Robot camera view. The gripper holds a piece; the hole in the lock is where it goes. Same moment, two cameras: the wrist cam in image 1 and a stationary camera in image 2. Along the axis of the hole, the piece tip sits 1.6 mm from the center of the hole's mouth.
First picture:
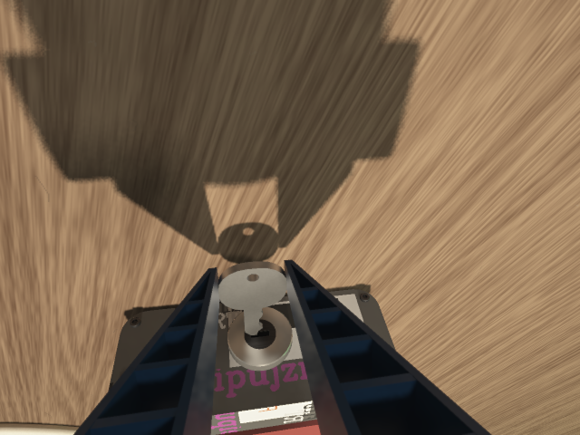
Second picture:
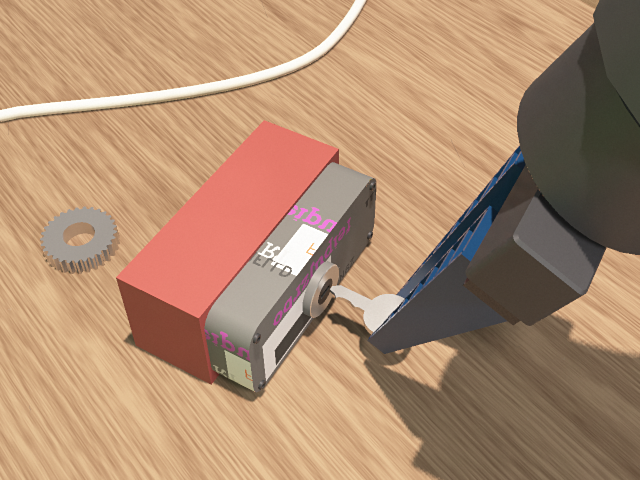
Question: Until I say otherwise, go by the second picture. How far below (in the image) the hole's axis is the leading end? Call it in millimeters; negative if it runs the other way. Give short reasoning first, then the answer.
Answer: Leading end at (331, 289), hole at (325, 291)
Gap along the axis ≈ 1.6 mm
Pushed straight in, it lands at (328, 287)
Its miss has a component of 4.8 px toward the top of the picture
Scale that way ≈ 2.2 px/mm
Offset = 4.8 / 2.2 = 2.2 mm
Final answer: -2.2
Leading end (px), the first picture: (253, 332)
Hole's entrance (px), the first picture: (260, 333)
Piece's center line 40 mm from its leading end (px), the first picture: (252, 270)
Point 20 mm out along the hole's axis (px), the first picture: (258, 306)
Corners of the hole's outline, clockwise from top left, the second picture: (329, 284), (329, 287), (321, 299), (321, 295)
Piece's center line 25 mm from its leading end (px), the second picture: (379, 312)
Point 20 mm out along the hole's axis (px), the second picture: (364, 309)
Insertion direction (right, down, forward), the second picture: [-0.87, -0.37, 0.34]
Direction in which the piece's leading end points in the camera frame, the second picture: [-0.85, -0.39, 0.35]
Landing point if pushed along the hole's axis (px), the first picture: (253, 334)
